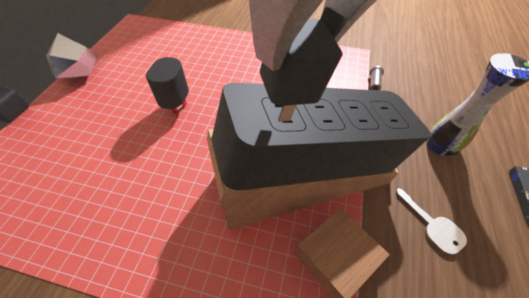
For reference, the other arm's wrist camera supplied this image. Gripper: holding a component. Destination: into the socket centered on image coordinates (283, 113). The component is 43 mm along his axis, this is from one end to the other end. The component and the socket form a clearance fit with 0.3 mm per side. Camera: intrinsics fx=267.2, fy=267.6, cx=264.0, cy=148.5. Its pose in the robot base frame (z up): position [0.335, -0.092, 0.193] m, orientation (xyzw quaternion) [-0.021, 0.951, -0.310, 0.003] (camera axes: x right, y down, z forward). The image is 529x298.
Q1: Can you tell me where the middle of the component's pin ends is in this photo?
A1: (280, 111)

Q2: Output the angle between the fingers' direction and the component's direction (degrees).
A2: 9

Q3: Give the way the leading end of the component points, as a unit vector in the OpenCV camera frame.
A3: [-0.19, 0.55, 0.81]

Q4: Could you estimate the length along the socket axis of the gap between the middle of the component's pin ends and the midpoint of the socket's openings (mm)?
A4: 11

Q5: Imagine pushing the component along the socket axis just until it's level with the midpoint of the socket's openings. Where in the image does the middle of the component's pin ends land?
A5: (273, 125)

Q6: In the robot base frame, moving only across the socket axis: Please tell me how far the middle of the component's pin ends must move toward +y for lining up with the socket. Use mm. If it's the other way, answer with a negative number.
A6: -12

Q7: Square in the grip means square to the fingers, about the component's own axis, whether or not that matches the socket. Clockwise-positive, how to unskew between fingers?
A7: -29°

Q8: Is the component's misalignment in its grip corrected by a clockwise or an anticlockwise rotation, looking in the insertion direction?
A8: Anticlockwise

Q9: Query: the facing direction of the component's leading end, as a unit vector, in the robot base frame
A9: [0.19, -0.02, -0.98]

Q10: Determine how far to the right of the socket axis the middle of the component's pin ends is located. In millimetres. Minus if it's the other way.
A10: -2

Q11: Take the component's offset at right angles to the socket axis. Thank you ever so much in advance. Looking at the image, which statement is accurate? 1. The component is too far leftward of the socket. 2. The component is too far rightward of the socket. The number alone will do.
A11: 1

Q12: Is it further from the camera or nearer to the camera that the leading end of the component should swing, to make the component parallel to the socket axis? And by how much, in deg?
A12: 8° nearer

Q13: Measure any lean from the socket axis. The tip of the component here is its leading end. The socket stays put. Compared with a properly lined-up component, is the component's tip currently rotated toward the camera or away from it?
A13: The tip is rotated 8° away from the camera.

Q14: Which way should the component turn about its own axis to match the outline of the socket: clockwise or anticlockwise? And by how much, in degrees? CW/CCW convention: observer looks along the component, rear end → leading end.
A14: 0°

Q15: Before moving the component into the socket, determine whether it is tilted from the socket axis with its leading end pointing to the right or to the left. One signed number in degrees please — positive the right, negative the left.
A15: 3

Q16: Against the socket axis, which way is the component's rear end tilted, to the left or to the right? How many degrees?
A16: 3° left

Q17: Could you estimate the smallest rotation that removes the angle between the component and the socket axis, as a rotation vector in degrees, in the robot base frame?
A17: [7, -6, 1]

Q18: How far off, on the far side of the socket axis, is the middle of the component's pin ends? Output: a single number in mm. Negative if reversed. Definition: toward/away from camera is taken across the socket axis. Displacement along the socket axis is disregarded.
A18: -13

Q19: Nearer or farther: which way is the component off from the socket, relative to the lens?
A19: Nearer

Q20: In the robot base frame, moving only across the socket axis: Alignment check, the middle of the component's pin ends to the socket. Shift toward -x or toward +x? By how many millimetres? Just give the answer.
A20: 6 mm -x

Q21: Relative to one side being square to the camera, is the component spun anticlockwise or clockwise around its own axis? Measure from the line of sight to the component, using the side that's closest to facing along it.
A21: anticlockwise
